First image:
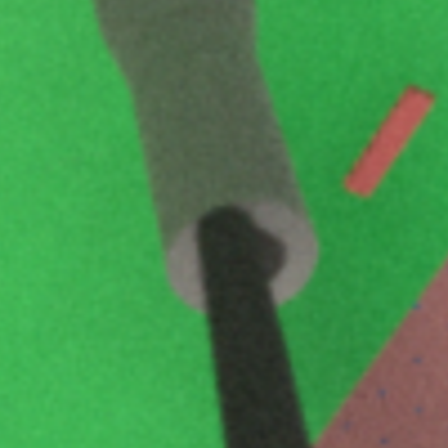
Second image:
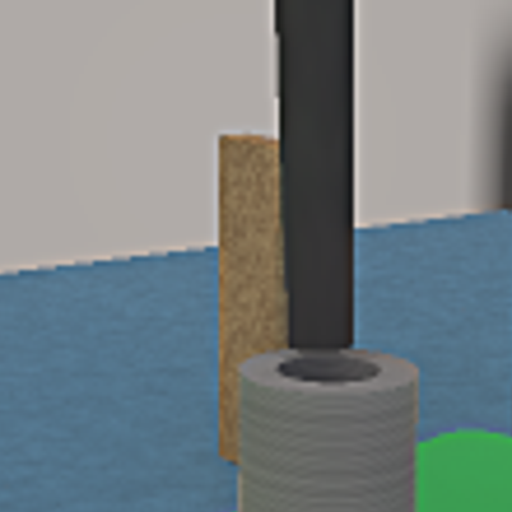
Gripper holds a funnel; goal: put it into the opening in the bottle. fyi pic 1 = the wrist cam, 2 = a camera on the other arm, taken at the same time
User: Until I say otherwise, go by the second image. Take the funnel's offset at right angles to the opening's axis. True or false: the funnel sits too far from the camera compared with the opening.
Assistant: True
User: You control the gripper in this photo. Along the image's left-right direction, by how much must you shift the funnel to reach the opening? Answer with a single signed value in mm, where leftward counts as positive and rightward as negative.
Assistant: -0.7 mm
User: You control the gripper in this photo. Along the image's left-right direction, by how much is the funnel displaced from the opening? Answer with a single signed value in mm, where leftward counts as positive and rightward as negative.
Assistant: +0.7 mm
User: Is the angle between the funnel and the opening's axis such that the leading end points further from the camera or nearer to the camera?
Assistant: nearer
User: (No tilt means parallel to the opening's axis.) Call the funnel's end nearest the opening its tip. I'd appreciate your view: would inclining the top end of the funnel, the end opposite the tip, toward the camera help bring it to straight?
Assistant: Yes
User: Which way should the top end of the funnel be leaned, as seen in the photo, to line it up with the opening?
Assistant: Right
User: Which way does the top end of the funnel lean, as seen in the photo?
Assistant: Left
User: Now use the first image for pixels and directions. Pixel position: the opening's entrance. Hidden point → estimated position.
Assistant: (242, 261)
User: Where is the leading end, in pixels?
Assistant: (225, 230)
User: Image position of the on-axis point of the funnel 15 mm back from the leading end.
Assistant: (244, 328)
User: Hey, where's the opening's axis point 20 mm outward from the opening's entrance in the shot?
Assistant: (281, 406)
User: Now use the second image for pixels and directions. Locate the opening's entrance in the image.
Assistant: (328, 369)
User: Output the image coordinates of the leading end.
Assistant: (320, 346)
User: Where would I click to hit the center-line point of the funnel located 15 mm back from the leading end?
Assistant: (317, 177)
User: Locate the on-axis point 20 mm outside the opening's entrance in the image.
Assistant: (331, 137)
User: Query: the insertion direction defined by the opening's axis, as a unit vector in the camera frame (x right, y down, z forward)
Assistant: [-0.01, 0.99, 0.12]
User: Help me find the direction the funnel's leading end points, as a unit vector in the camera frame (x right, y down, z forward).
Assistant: [0.02, 1.00, 0.03]
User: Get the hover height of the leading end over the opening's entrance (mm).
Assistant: 0.7 mm
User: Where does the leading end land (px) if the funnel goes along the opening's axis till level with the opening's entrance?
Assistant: (320, 353)
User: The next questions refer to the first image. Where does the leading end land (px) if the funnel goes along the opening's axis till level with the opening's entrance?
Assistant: (224, 225)
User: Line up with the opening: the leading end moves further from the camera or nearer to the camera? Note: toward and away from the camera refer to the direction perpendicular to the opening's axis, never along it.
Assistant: further
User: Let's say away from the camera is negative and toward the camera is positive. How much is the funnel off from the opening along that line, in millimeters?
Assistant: +5.1 mm
